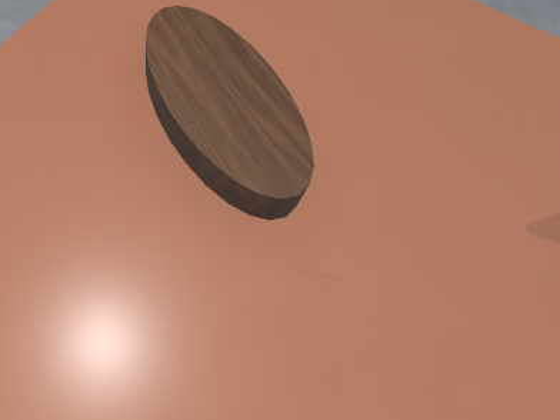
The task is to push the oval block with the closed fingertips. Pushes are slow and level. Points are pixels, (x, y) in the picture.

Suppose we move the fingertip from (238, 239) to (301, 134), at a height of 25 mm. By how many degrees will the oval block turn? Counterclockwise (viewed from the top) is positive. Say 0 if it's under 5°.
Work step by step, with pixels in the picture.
In the picture, it goes mostly up.
The center of mass is at (220, 104). Projected to the push's height, it's at (221, 98).
The push's line passes right of the center of mass.
Pushing up, right of the center of mass, turns it counterclockwise.
Answer: 29
